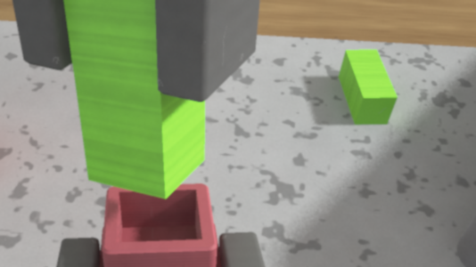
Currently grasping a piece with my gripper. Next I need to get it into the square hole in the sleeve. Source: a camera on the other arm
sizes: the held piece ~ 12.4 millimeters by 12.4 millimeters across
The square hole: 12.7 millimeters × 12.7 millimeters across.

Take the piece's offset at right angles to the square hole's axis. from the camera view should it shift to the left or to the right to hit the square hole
to the right
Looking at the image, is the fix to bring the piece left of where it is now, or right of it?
The fix is to bring it right.
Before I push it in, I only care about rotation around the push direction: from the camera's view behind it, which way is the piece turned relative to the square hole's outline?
Clockwise
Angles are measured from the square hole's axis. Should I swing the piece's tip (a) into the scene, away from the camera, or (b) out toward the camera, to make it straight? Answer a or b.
a
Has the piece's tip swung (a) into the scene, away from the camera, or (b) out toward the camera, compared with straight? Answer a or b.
b
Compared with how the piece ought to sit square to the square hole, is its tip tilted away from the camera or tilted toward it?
Toward it
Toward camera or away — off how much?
0.8 mm toward the camera.
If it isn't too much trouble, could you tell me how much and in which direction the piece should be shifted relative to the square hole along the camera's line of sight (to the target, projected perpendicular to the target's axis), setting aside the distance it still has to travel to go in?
0.8 mm away from the camera
